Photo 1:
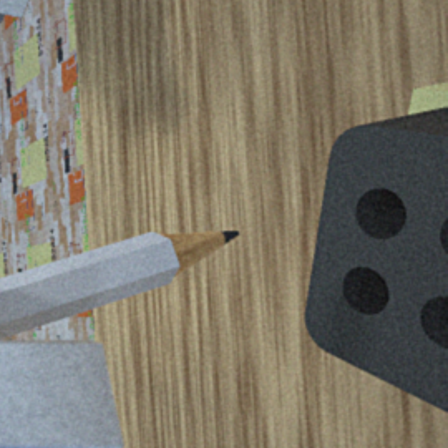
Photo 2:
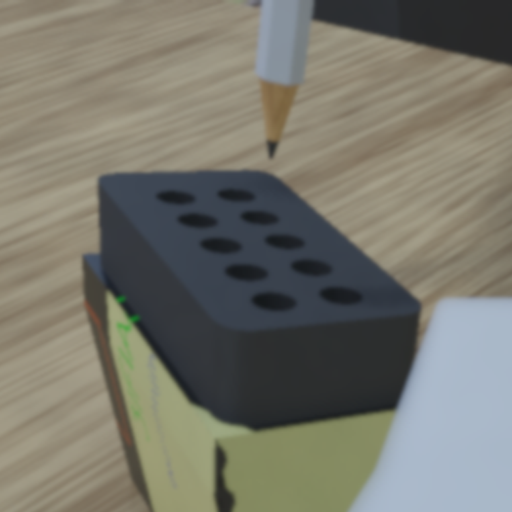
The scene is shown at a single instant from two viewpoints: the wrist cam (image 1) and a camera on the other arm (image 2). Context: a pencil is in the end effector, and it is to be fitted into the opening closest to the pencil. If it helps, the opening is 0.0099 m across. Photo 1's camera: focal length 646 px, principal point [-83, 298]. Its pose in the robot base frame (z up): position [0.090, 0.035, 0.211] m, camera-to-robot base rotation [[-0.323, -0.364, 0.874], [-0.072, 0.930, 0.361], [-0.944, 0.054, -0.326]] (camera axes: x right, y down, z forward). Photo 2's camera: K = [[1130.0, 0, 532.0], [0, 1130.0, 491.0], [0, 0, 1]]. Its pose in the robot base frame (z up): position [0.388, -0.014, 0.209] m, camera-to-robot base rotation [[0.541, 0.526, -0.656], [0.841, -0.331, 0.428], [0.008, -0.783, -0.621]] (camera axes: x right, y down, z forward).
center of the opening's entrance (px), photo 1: [380, 213]
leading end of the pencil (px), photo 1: [237, 233]
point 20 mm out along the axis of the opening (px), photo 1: [295, 235]
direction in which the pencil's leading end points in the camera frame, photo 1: [0.93, -0.28, 0.22]
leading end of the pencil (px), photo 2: [270, 158]
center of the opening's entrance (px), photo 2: [273, 301]
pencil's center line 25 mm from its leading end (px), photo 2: [284, 28]
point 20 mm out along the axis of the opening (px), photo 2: [278, 213]
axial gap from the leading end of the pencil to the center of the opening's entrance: 32.0 mm
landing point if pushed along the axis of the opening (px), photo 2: [264, 305]
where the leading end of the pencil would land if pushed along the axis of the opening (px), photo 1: [376, 198]

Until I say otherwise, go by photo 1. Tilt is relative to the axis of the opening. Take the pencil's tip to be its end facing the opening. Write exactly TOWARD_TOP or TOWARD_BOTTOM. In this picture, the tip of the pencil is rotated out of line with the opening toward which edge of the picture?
TOWARD_TOP

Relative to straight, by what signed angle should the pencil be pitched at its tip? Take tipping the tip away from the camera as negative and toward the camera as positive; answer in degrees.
-1.9°

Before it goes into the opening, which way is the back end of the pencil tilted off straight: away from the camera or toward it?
The back end is tilted 1.9° away from the camera.

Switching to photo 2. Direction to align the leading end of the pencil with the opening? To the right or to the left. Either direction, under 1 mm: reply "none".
right

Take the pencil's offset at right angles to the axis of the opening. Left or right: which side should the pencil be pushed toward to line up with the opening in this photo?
right
